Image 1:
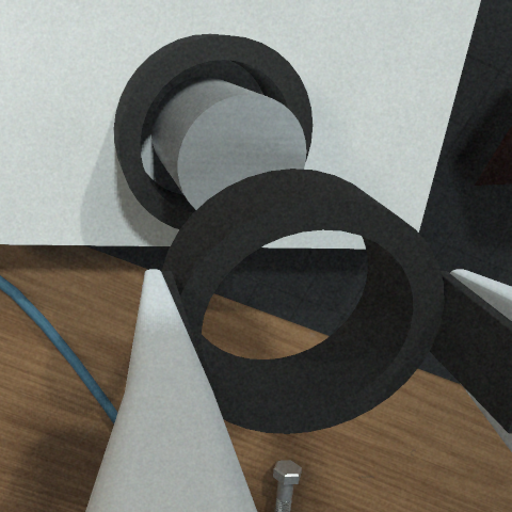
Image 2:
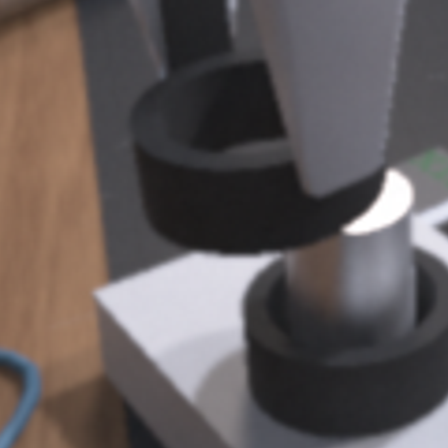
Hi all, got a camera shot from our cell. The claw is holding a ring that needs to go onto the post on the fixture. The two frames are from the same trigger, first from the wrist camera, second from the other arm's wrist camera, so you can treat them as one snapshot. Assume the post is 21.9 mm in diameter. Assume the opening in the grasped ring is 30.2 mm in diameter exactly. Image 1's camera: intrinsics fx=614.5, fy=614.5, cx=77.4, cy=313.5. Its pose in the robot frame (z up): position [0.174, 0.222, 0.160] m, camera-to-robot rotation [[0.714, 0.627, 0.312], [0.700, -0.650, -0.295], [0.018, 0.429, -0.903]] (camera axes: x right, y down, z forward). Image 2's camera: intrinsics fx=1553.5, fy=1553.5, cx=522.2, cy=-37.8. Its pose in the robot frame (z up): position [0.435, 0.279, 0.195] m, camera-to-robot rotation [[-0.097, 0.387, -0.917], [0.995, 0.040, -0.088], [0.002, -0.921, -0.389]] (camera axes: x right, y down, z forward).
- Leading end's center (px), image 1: [275, 283]
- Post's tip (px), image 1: [241, 162]
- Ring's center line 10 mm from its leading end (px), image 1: [294, 311]
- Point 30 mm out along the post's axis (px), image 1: [303, 211]
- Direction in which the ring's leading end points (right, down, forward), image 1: [0.00, -0.47, 0.88]
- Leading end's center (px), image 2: [266, 188]
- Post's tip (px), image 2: [347, 197]
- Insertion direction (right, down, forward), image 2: [0.00, 0.92, 0.39]
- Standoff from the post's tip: 10.7 mm
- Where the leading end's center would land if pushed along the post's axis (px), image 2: [270, 246]
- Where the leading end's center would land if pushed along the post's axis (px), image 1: [257, 260]
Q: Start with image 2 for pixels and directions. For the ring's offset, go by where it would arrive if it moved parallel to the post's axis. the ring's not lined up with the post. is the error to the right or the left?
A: to the left
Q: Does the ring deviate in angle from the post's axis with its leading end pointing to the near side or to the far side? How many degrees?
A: 0°
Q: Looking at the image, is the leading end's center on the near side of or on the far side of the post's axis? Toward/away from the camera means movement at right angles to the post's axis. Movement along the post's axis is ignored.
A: Near side
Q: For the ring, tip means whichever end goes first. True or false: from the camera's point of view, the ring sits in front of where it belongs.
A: True
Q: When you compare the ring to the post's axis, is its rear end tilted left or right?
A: Left
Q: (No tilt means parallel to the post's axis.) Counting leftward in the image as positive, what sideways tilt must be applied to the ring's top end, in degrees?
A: -3°
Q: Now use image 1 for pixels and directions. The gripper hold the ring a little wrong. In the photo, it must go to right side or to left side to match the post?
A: Left side
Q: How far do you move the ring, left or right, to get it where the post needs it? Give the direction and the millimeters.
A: 4.9 mm left
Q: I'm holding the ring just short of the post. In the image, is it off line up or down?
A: down
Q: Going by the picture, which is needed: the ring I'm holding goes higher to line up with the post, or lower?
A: higher
